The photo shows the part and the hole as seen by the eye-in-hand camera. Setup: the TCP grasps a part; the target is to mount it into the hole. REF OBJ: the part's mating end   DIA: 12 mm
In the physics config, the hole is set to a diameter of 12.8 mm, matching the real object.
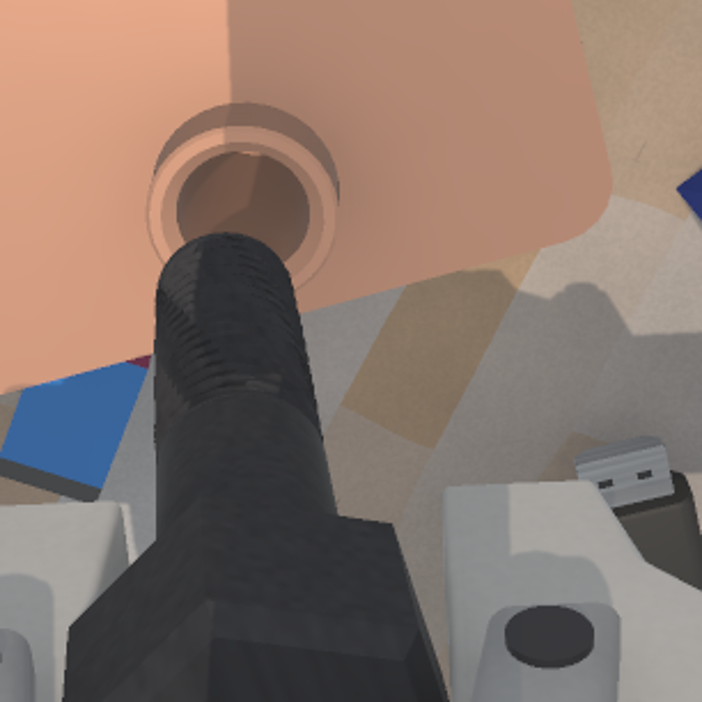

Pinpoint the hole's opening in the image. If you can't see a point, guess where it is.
[242, 219]
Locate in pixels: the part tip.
[224, 293]
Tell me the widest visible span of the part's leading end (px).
135 px
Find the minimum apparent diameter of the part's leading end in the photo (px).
123 px
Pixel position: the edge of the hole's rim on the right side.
[309, 227]
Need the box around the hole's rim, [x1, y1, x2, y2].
[175, 156, 309, 279]
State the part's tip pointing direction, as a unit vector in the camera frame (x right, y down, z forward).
[-0.15, -0.37, 0.92]
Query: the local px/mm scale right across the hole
10.6
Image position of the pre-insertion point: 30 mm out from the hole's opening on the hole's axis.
[225, 363]
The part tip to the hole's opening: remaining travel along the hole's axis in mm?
16.5 mm
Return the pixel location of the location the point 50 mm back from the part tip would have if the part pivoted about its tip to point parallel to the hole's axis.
[175, 659]
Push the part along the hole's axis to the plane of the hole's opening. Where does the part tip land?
[234, 220]
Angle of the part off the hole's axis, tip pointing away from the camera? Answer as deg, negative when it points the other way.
2
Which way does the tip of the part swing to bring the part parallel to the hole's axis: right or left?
Right
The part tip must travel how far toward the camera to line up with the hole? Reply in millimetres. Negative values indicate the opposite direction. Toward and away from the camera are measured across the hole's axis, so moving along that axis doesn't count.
0.3
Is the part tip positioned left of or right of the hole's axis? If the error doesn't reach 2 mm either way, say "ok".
ok
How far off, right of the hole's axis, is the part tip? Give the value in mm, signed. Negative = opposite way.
-0.8
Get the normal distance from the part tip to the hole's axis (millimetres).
0.8 mm
